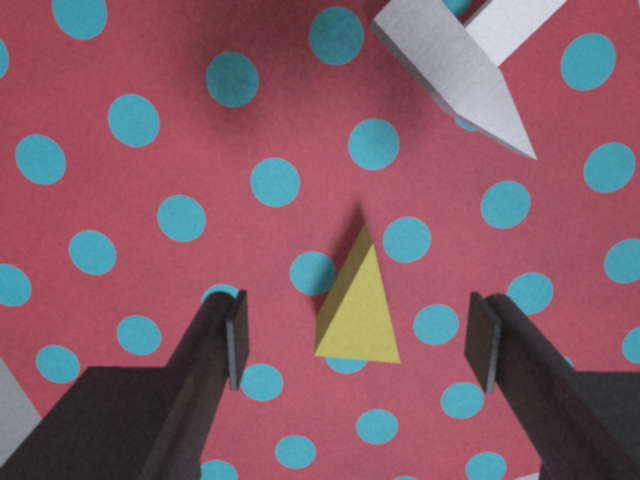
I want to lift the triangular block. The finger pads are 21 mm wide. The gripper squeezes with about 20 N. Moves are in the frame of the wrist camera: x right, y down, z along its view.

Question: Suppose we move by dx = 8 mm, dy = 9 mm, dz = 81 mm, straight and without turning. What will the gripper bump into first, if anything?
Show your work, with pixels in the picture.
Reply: Path of the gripper's tip: [357, 322] to [359, 310]
Height above the table: 118 mm to 43 mm
Nothing is in the way.
Answer: Nothing

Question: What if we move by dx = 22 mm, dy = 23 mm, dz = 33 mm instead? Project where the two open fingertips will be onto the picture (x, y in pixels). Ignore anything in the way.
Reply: [322, 367] and [498, 369]

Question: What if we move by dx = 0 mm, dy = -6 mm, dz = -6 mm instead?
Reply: [245, 303] and [472, 305]

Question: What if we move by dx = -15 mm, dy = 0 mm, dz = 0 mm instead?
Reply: [198, 321] and [416, 323]

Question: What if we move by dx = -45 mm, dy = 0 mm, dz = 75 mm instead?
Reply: [175, 292] and [317, 294]

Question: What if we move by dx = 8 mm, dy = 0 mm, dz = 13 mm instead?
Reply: [278, 314] and [477, 316]

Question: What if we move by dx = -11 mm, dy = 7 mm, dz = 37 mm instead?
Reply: [234, 321] and [406, 323]

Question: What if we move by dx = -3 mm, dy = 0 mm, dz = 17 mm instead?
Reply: [248, 312] and [442, 314]
